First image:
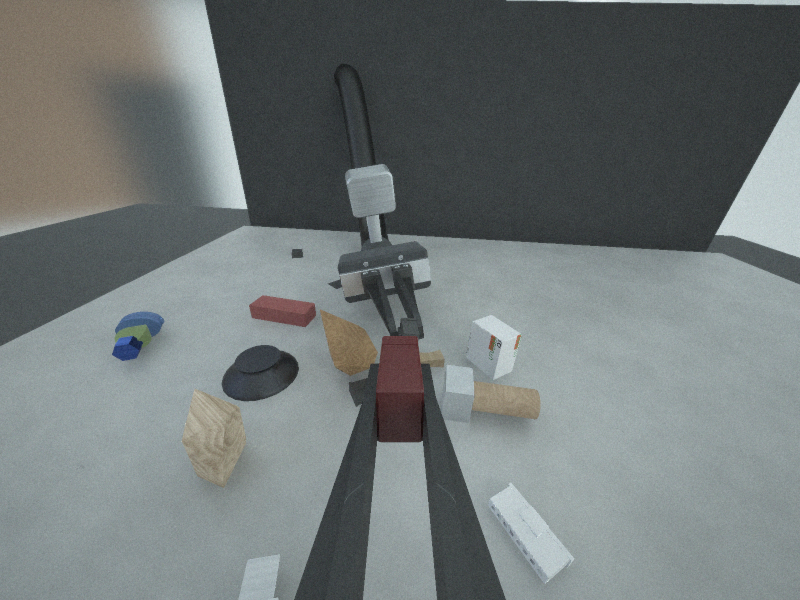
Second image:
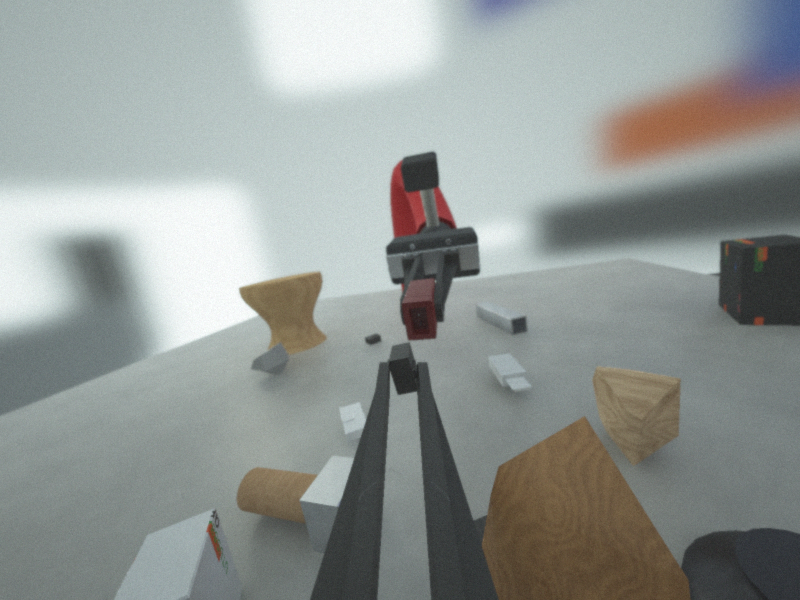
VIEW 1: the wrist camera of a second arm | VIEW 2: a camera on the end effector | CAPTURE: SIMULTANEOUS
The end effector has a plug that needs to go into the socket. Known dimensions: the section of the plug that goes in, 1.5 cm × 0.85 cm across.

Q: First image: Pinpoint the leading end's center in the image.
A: (410, 345)

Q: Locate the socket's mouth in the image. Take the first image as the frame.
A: (399, 358)

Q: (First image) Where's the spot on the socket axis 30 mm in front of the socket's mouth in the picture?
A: (399, 329)

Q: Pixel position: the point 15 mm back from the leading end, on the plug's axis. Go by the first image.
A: (407, 331)

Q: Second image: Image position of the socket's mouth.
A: (419, 321)

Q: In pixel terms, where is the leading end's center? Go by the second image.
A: (405, 357)

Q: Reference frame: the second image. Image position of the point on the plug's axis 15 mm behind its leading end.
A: (403, 374)

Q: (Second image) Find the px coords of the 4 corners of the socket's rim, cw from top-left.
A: (408, 308), (425, 307), (429, 333), (413, 334)

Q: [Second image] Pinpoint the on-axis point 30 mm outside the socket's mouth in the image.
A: (413, 350)

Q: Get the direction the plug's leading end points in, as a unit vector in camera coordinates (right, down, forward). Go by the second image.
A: [0.07, -0.30, 0.95]

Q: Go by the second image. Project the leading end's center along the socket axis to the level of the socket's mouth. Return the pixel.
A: (411, 333)

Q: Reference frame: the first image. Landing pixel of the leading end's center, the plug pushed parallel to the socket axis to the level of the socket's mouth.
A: (411, 370)

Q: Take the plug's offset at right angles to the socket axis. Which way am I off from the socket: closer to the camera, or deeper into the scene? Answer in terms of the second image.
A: Deeper into the scene.

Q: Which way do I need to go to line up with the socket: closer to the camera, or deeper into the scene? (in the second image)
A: Closer to the camera.

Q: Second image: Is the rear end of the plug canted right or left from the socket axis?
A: right

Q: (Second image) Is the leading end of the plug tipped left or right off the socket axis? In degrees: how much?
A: left, 3.6°

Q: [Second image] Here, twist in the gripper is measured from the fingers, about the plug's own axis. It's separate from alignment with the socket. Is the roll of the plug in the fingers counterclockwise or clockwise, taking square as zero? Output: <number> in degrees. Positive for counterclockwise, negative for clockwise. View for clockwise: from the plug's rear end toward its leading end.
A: 14.8

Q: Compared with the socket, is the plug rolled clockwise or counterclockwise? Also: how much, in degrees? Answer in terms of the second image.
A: counterclockwise, 6.1°

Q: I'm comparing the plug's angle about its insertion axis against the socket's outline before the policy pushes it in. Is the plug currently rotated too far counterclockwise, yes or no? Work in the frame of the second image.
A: Yes.

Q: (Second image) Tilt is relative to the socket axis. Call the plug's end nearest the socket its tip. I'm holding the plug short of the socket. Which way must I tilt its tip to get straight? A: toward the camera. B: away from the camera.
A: A

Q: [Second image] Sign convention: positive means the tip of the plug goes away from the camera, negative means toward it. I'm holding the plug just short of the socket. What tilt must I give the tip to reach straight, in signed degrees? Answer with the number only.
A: -4.9

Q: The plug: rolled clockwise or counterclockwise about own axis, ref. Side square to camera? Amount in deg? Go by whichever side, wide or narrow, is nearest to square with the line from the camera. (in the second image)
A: counterclockwise, 20.8°
